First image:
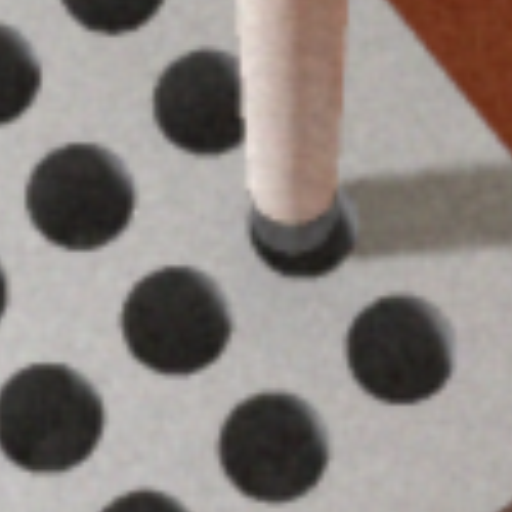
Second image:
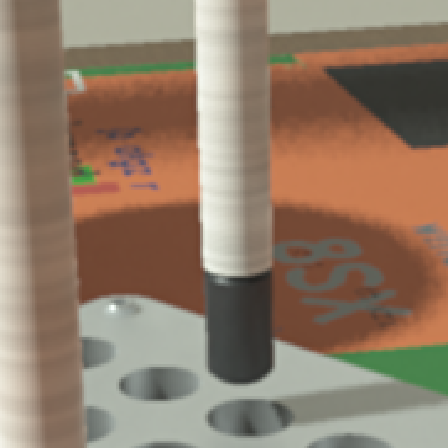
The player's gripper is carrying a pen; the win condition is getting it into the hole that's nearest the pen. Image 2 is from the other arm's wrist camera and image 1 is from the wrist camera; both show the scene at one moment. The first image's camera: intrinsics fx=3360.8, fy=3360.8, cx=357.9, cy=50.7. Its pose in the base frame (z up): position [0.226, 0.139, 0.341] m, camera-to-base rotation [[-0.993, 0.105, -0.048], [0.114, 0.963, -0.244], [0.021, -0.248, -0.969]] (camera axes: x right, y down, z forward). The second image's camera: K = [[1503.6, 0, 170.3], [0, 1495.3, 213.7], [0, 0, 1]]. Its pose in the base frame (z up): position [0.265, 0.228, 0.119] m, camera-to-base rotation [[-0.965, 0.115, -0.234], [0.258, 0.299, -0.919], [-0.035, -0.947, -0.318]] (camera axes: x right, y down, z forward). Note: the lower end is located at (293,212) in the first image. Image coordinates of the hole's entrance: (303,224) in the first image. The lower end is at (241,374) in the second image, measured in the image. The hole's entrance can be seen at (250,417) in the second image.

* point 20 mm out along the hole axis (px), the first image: (304,178)
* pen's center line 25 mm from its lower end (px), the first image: (293,150)
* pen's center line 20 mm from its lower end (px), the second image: (236,208)
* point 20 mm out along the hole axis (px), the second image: (246,254)
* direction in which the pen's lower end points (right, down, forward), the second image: [0.04, 0.95, 0.32]
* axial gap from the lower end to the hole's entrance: 5.5 mm
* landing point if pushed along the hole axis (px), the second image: (242,418)
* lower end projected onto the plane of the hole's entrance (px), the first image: (293,224)
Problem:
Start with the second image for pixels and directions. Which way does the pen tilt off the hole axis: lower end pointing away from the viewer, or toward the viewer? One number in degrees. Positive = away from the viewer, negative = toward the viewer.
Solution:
0
